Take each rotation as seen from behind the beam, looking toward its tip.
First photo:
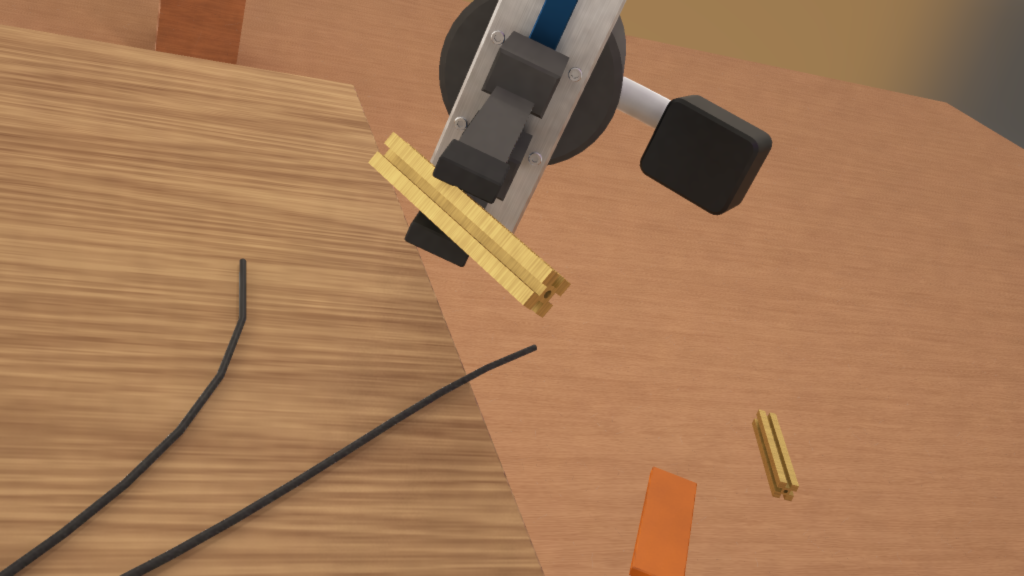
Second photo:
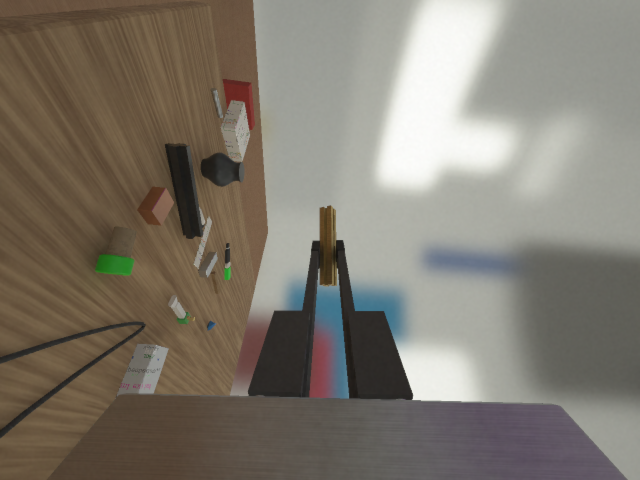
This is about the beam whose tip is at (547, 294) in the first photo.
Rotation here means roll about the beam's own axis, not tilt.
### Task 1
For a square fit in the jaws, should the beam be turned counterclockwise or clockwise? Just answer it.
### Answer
Clockwise
